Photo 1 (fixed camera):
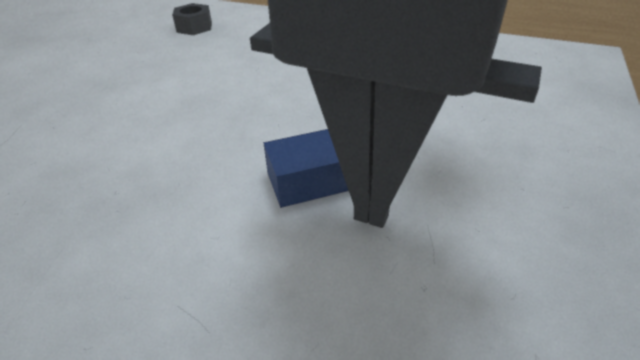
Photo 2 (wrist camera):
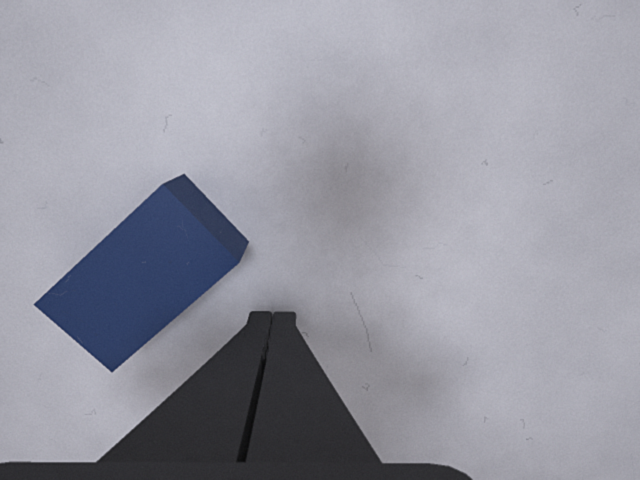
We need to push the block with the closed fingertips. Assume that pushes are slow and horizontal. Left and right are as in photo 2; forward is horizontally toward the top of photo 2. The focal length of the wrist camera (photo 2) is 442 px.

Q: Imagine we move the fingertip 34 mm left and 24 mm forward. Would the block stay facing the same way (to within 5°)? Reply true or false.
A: false

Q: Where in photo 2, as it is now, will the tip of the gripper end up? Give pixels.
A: (164, 257)

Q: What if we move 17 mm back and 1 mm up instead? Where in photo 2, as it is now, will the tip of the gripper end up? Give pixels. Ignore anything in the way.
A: (274, 370)

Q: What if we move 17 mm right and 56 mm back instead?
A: (321, 460)
